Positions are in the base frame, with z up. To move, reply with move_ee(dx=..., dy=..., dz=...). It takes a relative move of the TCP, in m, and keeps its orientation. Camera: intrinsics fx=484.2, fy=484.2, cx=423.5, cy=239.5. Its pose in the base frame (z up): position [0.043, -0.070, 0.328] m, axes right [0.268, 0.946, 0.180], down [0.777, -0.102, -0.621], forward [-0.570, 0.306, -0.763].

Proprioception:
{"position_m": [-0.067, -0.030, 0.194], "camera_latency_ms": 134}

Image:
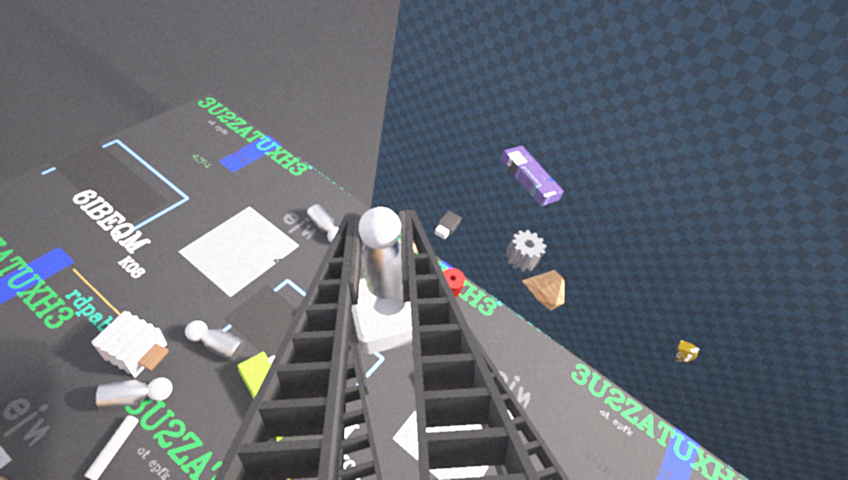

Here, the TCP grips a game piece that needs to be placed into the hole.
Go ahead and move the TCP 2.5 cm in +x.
move_ee(dx=0.025, dy=0.000, dz=0.000)
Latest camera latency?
134 ms
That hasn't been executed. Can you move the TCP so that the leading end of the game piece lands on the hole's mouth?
move_ee(dx=-0.008, dy=0.007, dz=-0.029)
